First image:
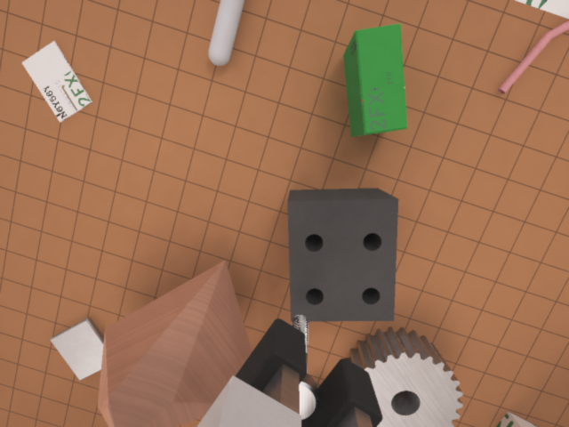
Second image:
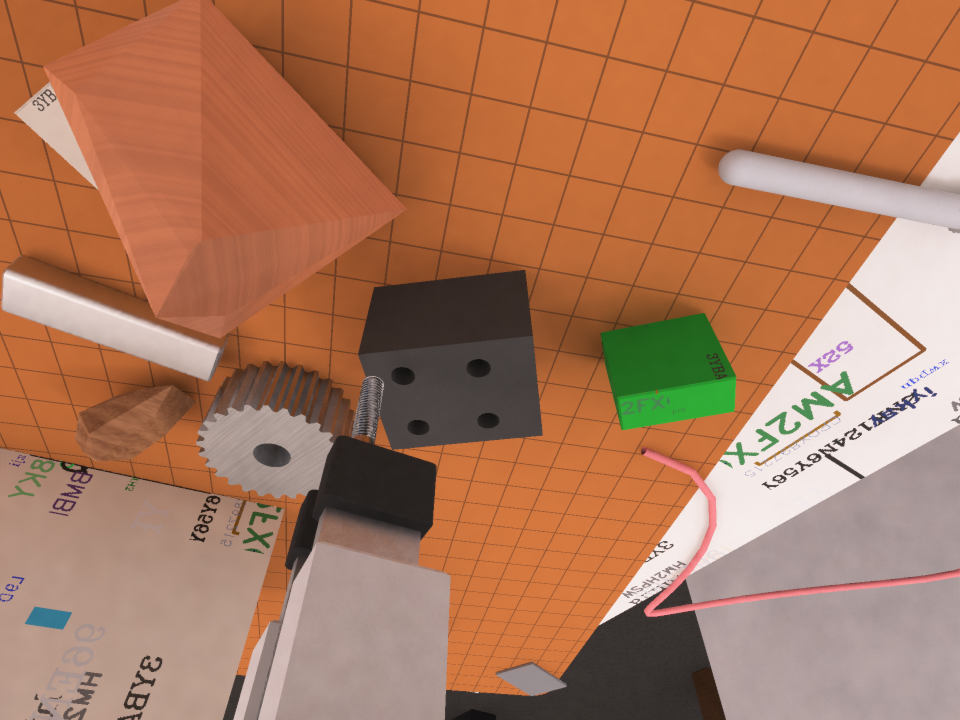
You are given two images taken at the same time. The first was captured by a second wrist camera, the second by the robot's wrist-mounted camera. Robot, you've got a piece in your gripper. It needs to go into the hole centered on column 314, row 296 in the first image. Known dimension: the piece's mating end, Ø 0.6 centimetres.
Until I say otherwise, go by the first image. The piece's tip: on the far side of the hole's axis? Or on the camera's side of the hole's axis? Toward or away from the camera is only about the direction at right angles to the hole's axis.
far side

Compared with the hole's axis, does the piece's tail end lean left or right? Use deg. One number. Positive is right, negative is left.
-2

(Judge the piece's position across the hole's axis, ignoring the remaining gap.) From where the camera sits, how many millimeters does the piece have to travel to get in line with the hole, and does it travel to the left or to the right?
6.2 mm, to the right

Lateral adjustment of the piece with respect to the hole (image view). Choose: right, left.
Right
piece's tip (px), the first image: (300, 321)
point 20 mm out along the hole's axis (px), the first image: (317, 322)
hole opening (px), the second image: (402, 376)
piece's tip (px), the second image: (373, 383)
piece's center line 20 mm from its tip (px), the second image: (363, 437)
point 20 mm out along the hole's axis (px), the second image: (395, 427)
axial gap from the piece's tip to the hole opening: 8.4 mm
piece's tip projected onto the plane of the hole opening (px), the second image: (377, 363)
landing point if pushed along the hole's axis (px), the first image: (299, 310)
